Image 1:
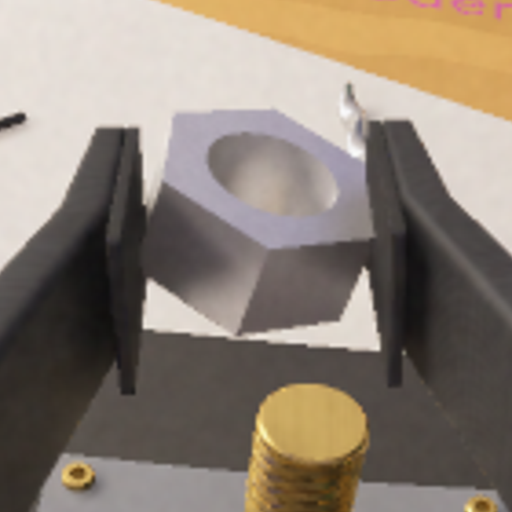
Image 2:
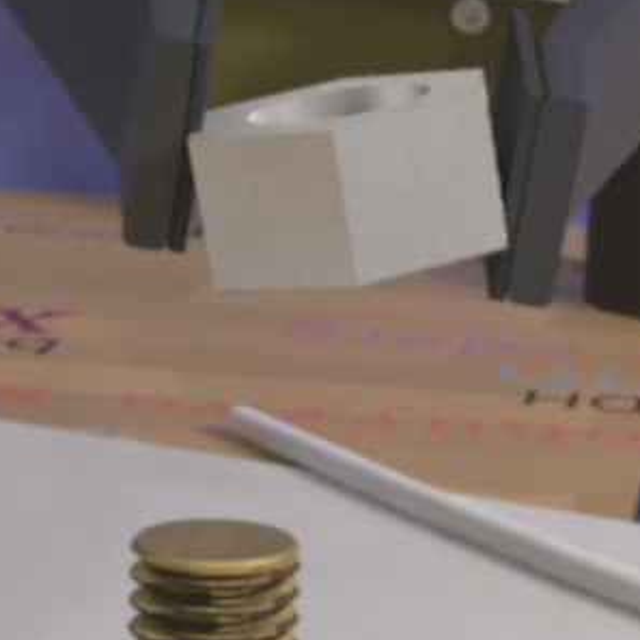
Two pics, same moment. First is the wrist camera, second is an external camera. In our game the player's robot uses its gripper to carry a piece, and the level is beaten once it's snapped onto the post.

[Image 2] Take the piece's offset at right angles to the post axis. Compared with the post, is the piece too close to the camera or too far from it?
Too close

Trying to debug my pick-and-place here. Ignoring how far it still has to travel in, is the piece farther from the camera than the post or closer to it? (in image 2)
Closer

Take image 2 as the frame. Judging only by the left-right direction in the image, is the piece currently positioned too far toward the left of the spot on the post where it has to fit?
No

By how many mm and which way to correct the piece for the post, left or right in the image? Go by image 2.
12.4 mm left

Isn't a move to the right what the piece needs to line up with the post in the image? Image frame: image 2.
No

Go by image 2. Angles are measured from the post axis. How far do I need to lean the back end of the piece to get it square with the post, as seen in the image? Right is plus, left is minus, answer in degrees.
11°
